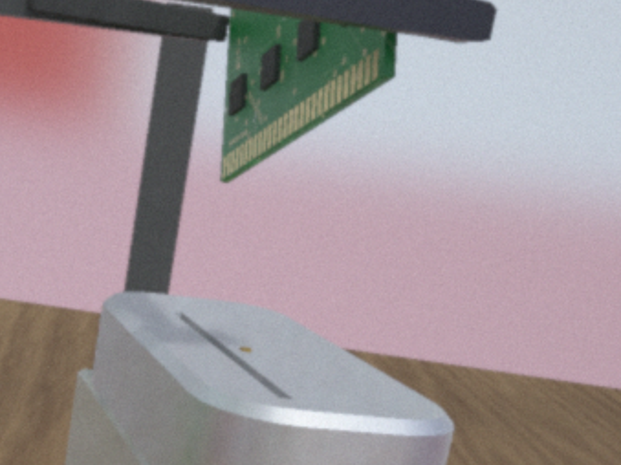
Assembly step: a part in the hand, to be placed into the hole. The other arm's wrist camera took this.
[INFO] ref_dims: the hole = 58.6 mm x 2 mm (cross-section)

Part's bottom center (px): (292, 139)
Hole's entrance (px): (222, 348)
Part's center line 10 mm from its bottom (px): (296, 71)
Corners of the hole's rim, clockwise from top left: (171, 311), (182, 312), (291, 398), (277, 396)
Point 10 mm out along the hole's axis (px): (233, 286)
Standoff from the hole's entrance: 33.3 mm
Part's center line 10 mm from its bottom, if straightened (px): (305, 68)
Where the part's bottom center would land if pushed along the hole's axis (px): (252, 360)

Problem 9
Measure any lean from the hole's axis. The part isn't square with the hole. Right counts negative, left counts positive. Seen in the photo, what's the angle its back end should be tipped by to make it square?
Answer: -6.7°

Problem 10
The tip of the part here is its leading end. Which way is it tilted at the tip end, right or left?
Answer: right

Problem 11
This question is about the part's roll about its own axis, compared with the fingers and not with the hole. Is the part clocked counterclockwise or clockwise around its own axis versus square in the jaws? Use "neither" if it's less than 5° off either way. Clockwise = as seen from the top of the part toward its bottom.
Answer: Clockwise

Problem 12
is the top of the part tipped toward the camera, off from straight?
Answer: no

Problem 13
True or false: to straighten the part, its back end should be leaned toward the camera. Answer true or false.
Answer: true

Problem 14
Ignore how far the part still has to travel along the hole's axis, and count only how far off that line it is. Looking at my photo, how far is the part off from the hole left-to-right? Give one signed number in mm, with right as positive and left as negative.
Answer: +4.9 mm

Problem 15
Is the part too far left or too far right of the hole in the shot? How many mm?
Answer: Right, 4.9 mm

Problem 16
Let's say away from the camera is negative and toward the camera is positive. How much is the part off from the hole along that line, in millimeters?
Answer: +5.3 mm

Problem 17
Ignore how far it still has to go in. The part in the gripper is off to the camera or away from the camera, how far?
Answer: To the camera, 5.3 mm.
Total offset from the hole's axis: 7.2 mm
